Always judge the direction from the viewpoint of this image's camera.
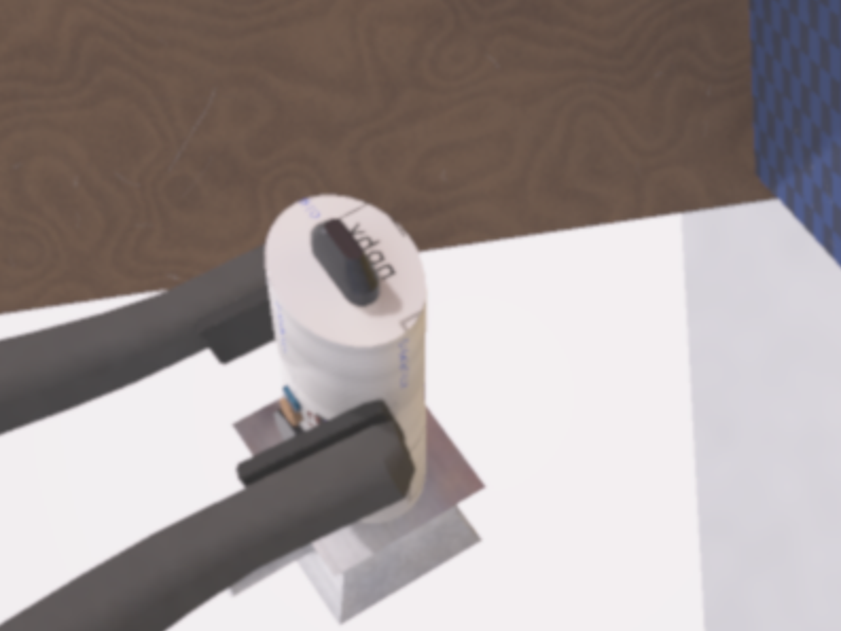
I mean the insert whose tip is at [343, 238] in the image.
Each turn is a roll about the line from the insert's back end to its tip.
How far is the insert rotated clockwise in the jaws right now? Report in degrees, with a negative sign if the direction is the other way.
-17
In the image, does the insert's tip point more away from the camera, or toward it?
Toward
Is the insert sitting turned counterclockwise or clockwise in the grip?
Counterclockwise
